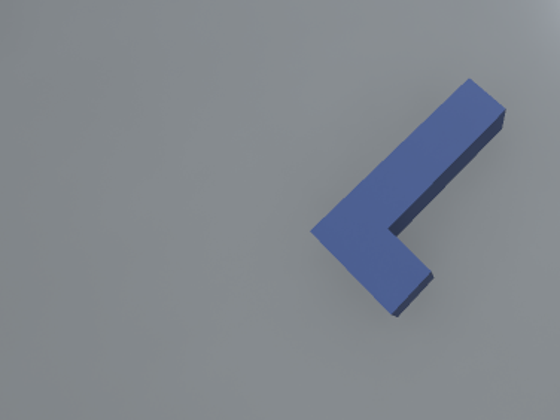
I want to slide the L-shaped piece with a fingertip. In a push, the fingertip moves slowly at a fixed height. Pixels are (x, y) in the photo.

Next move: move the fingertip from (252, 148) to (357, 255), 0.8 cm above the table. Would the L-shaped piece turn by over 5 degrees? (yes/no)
yes
